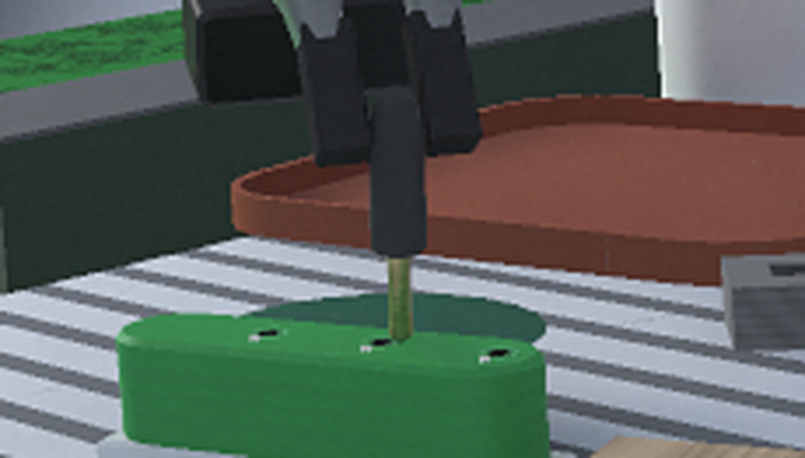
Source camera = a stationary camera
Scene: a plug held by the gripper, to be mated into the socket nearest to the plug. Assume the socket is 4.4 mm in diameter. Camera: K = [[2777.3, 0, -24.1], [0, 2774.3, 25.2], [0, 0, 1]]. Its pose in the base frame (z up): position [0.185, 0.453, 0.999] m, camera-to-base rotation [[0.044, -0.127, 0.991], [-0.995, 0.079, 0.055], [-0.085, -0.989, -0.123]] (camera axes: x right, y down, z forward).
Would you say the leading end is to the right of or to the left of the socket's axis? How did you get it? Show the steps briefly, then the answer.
Leading end at x=400, y=336, socket at x=381, y=342
Gap along the axis ≈ 0.5 mm
Pushed straight in, it lands at x=401, y=340
Its miss has a component of 20.1 px right
Scale that way ≈ 5.86 px/mm
Offset = 20.1 / 5.86 = 3.4 mm
So: right
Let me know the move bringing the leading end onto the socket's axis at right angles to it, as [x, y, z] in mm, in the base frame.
[-0.8, 3.5, 0.0]
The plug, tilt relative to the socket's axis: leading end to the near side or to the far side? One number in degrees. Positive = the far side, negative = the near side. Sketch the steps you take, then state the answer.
If it were straight, the plug would be seen about 76° from end-on
It's seen about 60° from end-on
Its top leans 76 - 60 = 16° to the near side, so its leading end points to the far side
So: 16
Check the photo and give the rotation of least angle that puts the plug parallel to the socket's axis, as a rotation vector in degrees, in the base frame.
[-1, 17, 0]
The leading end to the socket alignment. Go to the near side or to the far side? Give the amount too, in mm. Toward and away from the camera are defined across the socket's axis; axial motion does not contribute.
Hard to tell from this view: probably between 6.0 mm to the near side and 5.0 mm to the far side. I'd look again from closer, or from another side.
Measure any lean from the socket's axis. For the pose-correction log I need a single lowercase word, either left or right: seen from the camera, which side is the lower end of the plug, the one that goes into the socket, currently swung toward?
left
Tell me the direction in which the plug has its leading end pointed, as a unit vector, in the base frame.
[0.29, 0.01, -0.96]
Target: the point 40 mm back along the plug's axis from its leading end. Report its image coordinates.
x=396, y=129
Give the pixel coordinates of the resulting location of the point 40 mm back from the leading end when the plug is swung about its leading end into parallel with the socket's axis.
x=385, y=108
